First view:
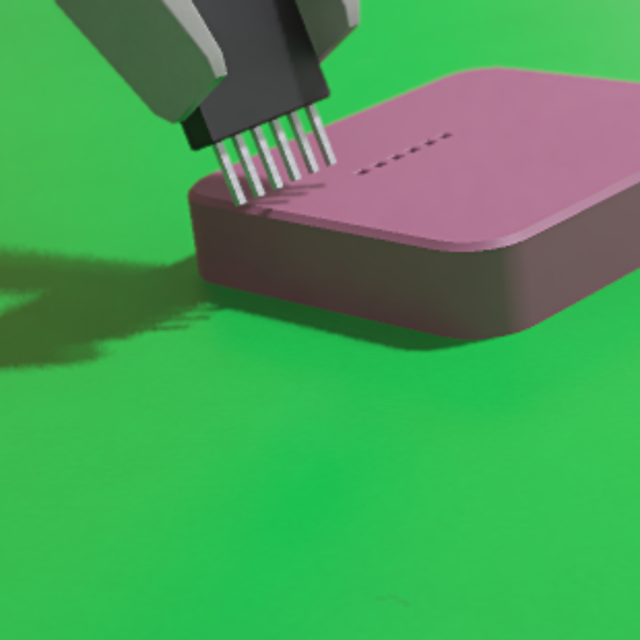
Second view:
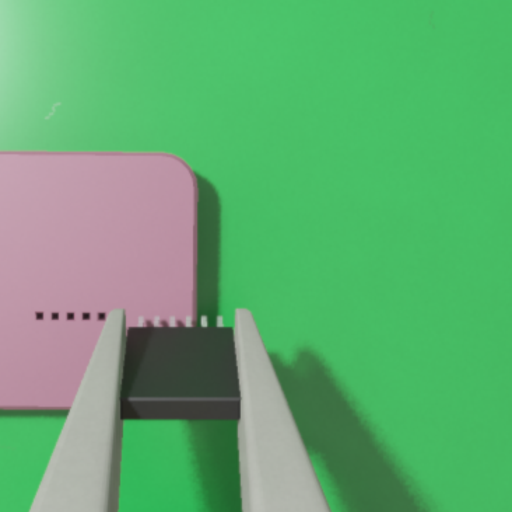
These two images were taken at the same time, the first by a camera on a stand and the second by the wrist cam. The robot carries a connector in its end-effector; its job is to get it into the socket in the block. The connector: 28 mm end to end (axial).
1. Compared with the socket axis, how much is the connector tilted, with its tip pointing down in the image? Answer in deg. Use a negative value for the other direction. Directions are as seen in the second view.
-21
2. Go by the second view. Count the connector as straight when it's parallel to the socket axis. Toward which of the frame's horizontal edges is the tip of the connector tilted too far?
Toward the top edge
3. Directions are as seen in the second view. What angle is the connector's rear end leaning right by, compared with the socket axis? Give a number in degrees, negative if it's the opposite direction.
0
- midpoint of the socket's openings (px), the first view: [404, 153]
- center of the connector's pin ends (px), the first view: [287, 184]
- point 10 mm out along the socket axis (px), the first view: [394, 56]
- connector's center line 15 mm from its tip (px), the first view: [228, 35]
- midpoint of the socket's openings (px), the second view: [78, 316]
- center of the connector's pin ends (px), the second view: [180, 318]
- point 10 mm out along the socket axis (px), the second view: [71, 322]
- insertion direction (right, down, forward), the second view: [0.00, -0.13, 0.99]
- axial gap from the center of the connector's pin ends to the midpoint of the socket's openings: 2 mm
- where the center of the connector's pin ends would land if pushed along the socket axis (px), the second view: [180, 317]
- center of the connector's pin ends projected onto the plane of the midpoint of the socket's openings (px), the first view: [289, 203]
